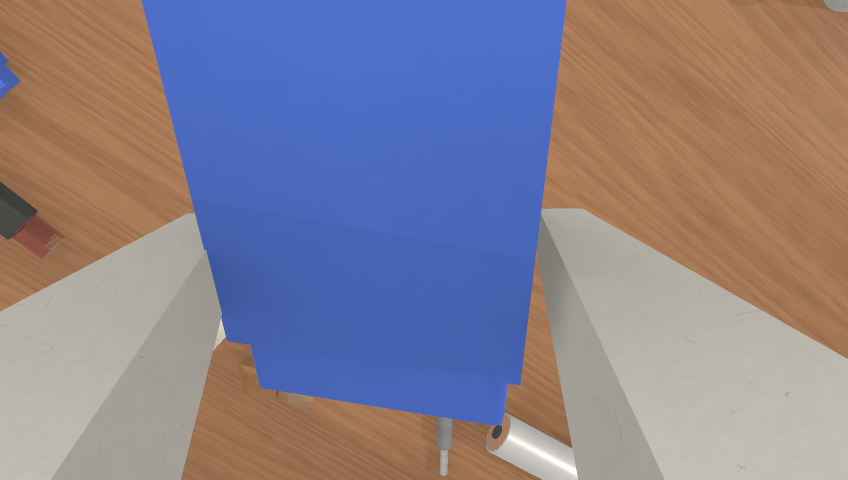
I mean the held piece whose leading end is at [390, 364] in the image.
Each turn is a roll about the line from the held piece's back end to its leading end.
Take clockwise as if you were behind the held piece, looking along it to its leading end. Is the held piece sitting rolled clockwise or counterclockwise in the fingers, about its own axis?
clockwise
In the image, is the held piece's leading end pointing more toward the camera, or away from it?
away
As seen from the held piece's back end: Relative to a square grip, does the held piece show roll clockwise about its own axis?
yes
